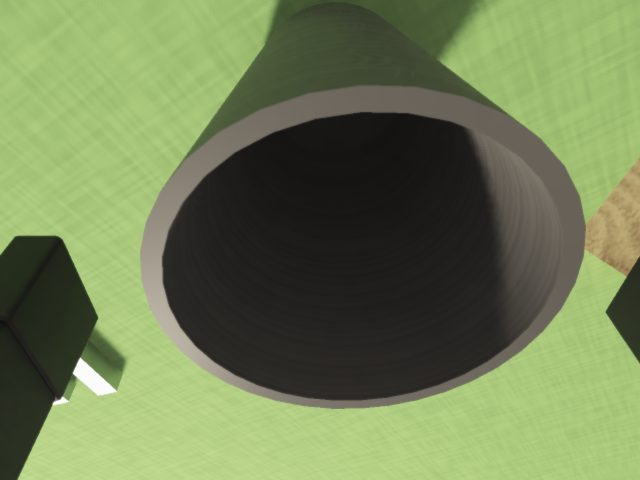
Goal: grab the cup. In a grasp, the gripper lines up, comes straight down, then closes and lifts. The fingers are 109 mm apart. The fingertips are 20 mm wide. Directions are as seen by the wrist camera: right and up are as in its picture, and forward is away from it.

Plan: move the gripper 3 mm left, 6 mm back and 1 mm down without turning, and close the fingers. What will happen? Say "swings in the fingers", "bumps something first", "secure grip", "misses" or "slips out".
secure grip

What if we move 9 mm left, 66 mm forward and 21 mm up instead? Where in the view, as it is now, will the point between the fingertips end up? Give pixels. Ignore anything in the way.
[316, 200]

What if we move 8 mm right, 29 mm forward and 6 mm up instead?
[378, 244]

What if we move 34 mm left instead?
[186, 277]

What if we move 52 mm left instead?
[96, 277]
